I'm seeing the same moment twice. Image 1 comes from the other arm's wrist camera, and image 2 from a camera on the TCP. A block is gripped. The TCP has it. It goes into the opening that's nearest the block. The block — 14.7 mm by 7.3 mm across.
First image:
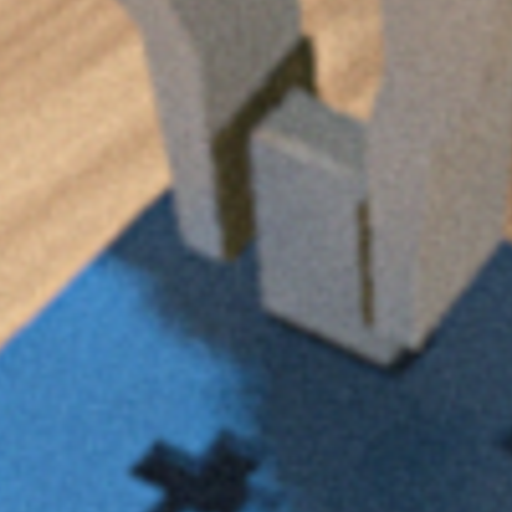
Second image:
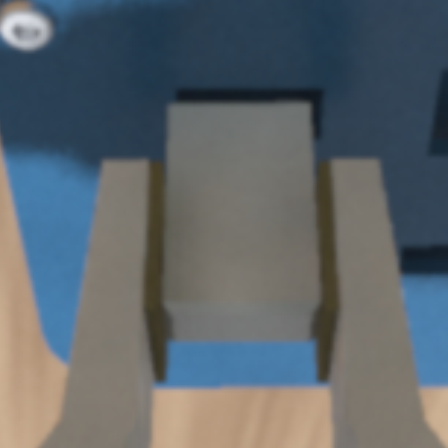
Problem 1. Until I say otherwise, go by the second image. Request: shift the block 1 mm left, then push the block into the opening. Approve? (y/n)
No. That move goes the wrong way. Tilt the block's back end 6° closer to the camera, pivoting on its tip. Move the block 1 mm right. Then slide it straight in.
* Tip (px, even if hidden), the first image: [345, 317]
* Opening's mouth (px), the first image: [354, 325]
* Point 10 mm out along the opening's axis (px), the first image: [357, 248]
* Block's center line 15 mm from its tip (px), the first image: [340, 209]
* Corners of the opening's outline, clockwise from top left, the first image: [311, 272], [442, 332], [399, 380], [266, 319]
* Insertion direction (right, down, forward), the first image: [-0.02, 0.56, 0.83]
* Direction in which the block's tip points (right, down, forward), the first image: [0.03, 0.49, 0.87]
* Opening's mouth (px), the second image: [249, 115]
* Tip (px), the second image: [239, 118]
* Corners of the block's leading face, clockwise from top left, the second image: [177, 103], [300, 102], [299, 133], [179, 134]
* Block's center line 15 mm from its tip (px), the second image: [240, 240]
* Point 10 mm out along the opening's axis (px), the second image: [250, 188]
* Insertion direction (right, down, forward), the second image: [0.01, -0.72, 0.69]
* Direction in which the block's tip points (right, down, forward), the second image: [0.00, -0.79, 0.62]
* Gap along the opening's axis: 0 mm
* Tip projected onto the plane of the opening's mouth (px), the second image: [239, 115]
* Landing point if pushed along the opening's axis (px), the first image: [345, 321]
